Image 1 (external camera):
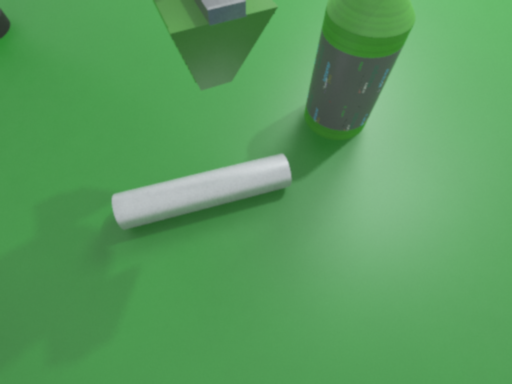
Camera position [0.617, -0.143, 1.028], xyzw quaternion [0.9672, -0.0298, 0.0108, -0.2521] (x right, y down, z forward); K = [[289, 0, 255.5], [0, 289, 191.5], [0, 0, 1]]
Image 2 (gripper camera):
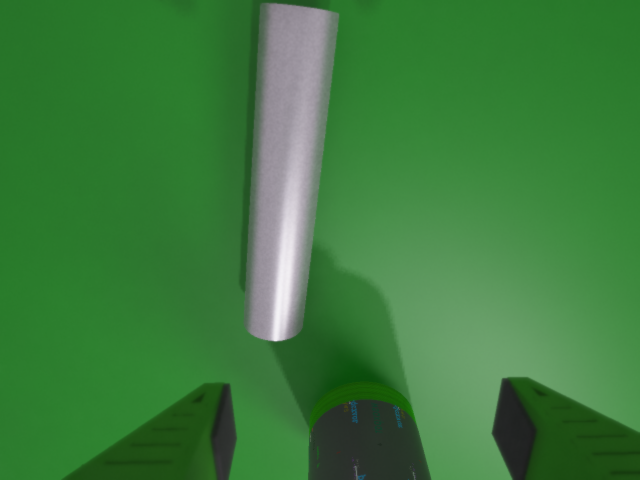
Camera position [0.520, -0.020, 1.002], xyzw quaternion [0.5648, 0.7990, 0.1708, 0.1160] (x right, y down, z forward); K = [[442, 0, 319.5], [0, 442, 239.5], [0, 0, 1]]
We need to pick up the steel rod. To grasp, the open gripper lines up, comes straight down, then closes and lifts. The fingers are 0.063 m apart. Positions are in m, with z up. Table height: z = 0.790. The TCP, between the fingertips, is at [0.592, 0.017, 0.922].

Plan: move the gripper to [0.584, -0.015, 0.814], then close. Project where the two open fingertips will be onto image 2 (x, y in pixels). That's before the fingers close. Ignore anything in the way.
[209, 196] and [350, 194]

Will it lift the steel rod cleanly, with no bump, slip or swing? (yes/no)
no

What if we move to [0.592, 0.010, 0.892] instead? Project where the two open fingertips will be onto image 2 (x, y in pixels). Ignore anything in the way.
[226, 330] and [436, 325]

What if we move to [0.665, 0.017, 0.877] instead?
[204, 457] and [364, 454]

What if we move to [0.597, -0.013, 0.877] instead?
[163, 295] and [356, 291]

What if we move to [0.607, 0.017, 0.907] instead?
[229, 408] and [451, 404]

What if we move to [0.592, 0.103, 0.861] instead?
[471, 348] and [632, 345]

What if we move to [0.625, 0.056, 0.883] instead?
[332, 424] and [507, 420]
